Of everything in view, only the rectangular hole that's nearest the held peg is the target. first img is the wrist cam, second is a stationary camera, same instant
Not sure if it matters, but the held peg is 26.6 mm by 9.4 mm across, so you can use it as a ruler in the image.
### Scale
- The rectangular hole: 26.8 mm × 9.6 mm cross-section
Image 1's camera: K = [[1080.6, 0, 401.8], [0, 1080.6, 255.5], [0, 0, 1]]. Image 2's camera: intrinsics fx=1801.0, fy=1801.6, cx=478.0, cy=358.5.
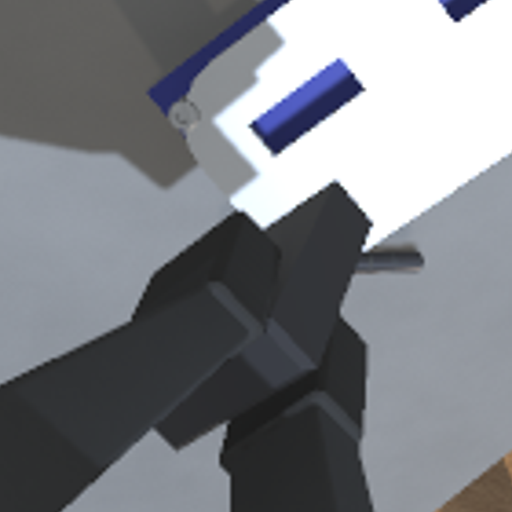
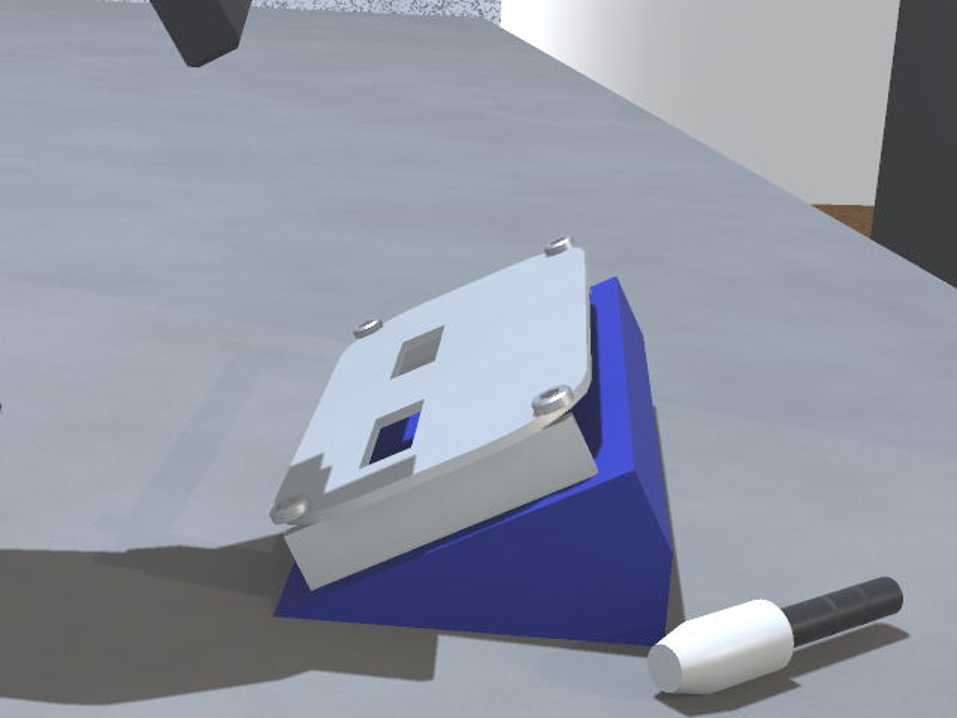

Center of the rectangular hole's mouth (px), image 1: [306, 107]
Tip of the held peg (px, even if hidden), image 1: [295, 238]
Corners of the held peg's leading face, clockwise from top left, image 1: [230, 257], [336, 185], [364, 217], [257, 287]
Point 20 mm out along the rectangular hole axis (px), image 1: [298, 136]
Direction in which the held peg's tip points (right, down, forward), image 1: [0.15, -0.49, 0.86]
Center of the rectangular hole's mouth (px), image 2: [392, 432]
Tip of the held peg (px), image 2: [224, 38]
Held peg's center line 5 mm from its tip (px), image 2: [209, 11]
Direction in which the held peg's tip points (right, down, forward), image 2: [0.44, 0.81, 0.39]
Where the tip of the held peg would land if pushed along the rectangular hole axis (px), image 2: [409, 421]
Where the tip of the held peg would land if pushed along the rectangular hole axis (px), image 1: [324, 110]
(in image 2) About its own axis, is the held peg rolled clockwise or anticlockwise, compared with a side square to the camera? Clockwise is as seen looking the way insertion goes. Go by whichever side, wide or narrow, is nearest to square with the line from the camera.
Clockwise
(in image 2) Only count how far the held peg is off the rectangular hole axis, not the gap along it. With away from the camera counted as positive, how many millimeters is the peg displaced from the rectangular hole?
2.2 mm
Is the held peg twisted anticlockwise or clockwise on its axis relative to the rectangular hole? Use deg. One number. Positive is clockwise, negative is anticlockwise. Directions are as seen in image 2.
-1.6
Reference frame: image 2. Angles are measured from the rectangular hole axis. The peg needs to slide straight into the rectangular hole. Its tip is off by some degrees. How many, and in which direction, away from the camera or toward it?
9.4 degrees, away from the camera.
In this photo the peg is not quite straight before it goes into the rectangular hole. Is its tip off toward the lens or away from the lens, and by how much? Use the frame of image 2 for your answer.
Away from the lens, 9.4°
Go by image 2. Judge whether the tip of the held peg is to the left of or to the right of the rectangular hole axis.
Right
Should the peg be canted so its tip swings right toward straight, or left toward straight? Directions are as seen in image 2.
Left
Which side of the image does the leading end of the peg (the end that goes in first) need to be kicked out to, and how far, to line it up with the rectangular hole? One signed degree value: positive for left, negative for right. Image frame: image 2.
3.5°
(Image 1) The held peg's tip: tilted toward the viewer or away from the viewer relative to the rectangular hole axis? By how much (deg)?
Toward, 7.0 degrees
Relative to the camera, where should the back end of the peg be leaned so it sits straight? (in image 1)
Toward the camera
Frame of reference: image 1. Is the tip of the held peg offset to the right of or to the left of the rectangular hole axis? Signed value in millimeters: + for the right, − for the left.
+4.0
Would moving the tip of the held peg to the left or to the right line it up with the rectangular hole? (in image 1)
Left
